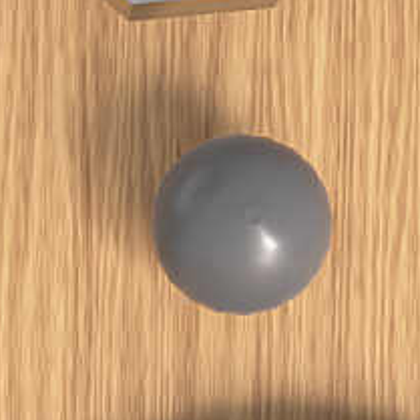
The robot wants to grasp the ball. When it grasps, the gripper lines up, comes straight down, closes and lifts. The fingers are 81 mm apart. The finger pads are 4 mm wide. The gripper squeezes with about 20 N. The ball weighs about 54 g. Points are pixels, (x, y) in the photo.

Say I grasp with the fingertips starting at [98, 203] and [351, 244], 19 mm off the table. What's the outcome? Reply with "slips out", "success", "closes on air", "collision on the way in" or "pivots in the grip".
success
